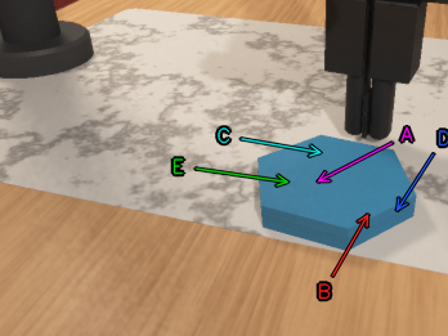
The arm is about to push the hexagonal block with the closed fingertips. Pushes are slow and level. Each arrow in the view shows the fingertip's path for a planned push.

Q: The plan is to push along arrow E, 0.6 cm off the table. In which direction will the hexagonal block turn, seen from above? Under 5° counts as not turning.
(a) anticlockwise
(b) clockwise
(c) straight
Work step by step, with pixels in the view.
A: The push goes from [195, 168] to [287, 182].
In the view, it goes mostly right.
The center of mass is at [332, 185].
The push's line passes through the center of mass.
Pushing right, through the center of mass, slides it with almost no turn.
Answer: c
